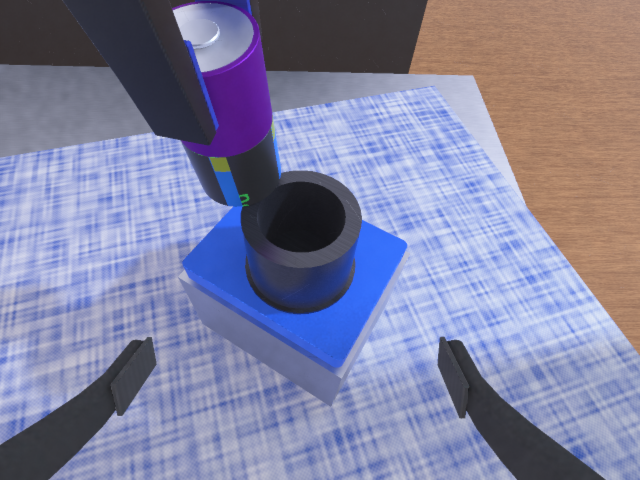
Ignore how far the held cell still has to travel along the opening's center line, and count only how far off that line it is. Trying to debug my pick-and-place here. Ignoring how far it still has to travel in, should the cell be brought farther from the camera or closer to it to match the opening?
Closer

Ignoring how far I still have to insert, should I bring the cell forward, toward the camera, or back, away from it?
I should bring it forward.

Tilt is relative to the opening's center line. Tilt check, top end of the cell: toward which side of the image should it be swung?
Right

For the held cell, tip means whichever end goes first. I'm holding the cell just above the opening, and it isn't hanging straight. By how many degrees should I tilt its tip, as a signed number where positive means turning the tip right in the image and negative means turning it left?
-4°

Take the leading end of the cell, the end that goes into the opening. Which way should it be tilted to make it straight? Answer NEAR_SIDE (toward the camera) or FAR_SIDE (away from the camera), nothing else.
NEAR_SIDE

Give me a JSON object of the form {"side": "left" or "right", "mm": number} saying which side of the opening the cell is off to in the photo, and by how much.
{"side": "left", "mm": 23}

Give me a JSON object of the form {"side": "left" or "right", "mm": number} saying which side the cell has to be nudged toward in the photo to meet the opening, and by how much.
{"side": "right", "mm": 23}
